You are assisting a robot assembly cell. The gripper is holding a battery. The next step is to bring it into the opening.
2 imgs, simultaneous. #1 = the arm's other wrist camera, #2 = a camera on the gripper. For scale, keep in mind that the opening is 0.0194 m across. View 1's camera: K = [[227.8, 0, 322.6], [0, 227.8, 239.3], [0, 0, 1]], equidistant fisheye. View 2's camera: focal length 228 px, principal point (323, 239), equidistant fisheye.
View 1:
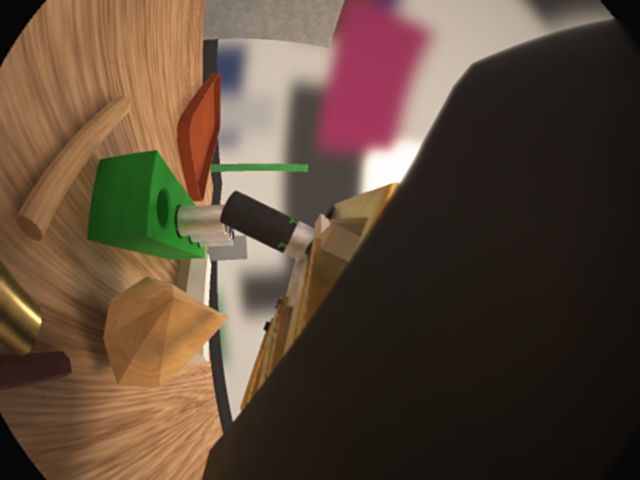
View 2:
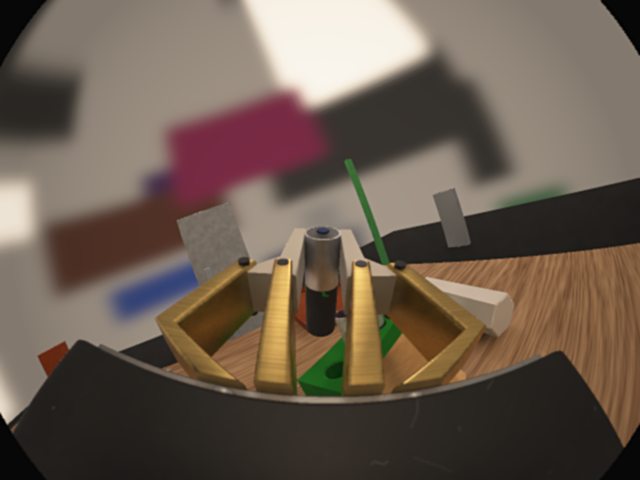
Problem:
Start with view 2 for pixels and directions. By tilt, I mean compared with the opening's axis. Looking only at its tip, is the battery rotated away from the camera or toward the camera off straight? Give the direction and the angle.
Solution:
Away from the camera, 24.2°
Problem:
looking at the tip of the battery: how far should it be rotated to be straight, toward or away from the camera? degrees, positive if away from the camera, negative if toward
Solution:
-24.2°
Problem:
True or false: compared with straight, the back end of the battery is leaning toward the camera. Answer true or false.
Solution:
true
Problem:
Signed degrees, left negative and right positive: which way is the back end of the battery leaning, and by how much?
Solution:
+16.6°
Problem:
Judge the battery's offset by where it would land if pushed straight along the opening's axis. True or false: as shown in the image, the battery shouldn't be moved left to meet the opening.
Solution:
False
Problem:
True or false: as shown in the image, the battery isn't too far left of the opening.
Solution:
True
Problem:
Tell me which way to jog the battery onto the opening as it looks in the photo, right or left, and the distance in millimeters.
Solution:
Left, 1 millimeter
